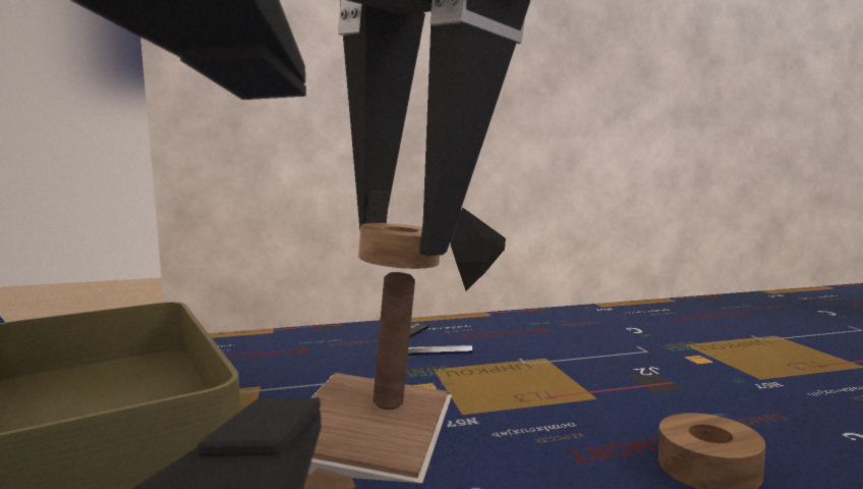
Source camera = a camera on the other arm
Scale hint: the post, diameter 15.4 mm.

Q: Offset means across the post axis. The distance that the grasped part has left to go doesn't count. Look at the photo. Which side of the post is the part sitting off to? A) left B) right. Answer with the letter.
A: A

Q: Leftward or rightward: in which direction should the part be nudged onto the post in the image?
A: Rightward

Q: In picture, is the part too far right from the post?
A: No
